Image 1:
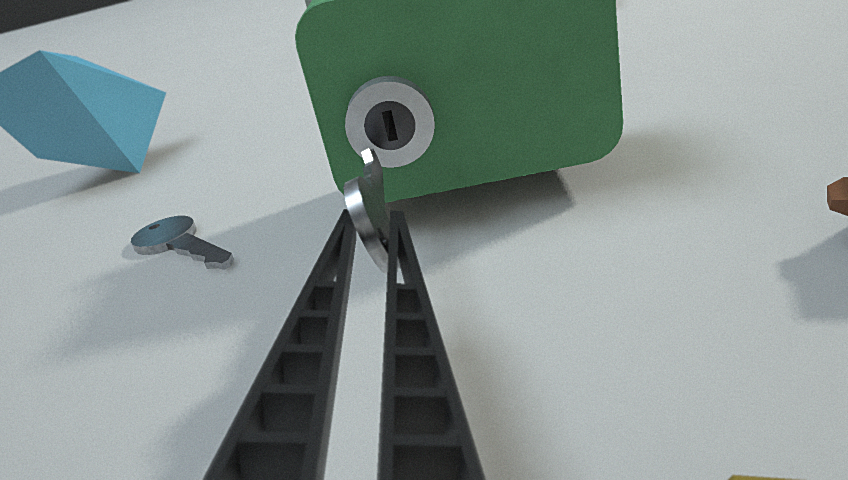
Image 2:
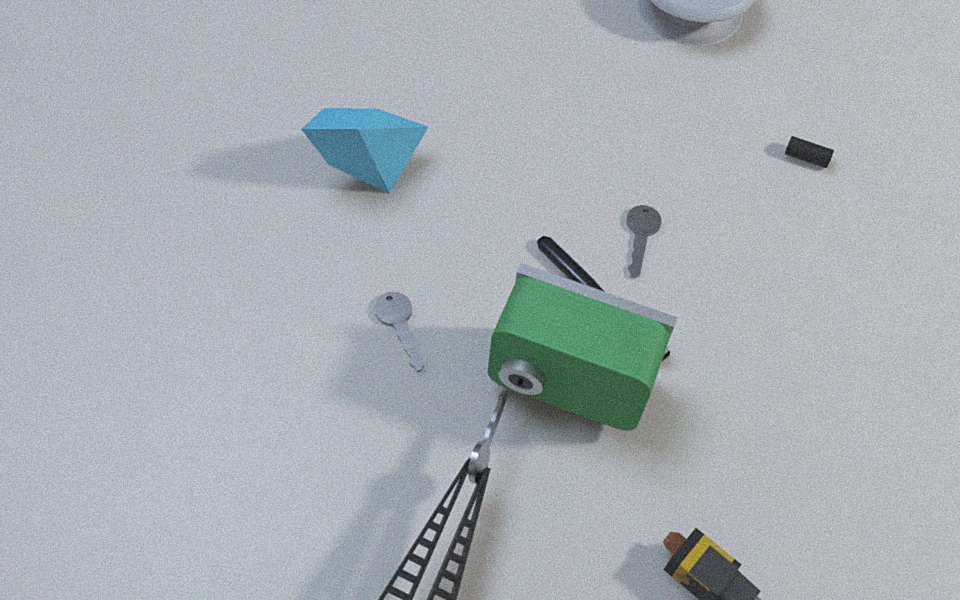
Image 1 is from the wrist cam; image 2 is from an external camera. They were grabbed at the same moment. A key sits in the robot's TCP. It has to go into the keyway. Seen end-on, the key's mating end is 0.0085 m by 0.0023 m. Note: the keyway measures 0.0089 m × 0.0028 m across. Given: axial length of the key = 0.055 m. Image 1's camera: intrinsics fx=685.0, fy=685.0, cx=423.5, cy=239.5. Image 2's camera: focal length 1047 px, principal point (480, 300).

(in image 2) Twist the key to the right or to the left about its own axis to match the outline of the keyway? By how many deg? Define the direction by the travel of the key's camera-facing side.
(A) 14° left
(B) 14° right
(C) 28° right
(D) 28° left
B

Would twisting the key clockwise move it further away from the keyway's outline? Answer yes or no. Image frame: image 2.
No

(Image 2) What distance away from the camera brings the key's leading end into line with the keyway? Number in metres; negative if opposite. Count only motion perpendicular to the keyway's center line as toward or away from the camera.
-0.006

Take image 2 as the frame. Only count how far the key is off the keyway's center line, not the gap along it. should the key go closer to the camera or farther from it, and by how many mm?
closer to the camera, 6 mm

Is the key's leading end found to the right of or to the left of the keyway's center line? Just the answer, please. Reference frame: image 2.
Left

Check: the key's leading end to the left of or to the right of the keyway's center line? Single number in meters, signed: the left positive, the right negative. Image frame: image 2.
+0.006

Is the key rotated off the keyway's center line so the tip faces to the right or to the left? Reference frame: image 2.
Left

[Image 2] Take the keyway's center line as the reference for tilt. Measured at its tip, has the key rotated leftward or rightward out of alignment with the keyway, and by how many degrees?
Leftward, 3°

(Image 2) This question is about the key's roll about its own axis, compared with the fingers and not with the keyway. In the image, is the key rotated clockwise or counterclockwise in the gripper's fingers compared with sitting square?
counterclockwise

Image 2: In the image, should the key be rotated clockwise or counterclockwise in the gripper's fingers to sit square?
clockwise
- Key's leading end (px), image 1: (371, 154)
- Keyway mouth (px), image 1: (389, 125)
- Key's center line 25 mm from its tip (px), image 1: (372, 190)
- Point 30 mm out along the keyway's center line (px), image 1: (388, 166)
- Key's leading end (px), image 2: (505, 390)
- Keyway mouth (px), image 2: (520, 381)
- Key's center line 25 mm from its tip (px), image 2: (490, 430)
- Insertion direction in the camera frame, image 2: [0.36, -0.79, 0.50]
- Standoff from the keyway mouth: 0.005 m
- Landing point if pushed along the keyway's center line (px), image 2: (508, 382)
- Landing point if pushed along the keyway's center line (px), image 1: (372, 147)

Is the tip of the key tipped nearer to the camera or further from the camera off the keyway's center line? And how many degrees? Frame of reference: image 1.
1° further
